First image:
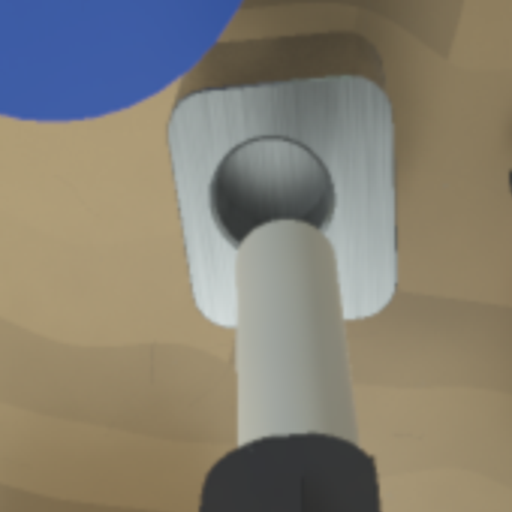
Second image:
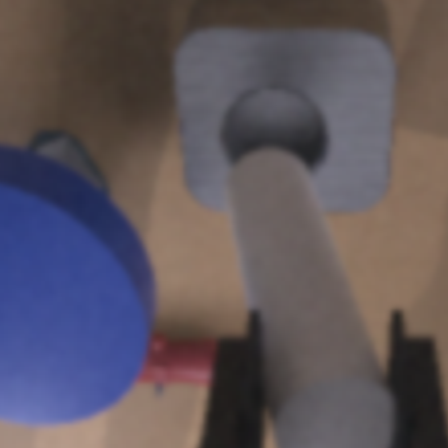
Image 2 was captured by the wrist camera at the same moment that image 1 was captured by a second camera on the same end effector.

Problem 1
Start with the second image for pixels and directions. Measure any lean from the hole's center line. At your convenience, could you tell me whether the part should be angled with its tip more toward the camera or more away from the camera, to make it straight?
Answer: Toward
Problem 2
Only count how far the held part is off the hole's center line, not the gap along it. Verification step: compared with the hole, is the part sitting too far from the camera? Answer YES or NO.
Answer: NO
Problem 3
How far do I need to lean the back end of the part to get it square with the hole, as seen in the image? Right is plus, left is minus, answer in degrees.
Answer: -10°
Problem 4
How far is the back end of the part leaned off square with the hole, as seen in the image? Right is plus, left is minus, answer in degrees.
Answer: 10°
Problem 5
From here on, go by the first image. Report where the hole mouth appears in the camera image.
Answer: (272, 200)
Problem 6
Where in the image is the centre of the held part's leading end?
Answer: (286, 265)
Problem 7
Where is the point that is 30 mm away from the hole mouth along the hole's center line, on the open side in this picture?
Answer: (267, 274)
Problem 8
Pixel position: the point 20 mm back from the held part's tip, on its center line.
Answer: (292, 347)
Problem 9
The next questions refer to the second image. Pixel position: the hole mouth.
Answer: (274, 139)
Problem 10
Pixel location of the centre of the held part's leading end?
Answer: (268, 190)
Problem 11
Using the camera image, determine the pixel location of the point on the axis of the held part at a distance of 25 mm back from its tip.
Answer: (288, 259)
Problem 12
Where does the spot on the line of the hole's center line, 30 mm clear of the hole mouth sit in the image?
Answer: (267, 212)
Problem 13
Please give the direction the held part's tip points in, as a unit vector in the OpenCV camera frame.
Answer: [-0.17, -0.61, 0.77]
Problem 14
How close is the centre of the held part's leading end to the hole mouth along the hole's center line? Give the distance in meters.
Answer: 0.0270 m
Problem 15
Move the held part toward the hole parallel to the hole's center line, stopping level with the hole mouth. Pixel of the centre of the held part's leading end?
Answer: (274, 126)
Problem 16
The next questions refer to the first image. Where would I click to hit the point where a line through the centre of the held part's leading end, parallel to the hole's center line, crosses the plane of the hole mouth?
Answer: (287, 200)
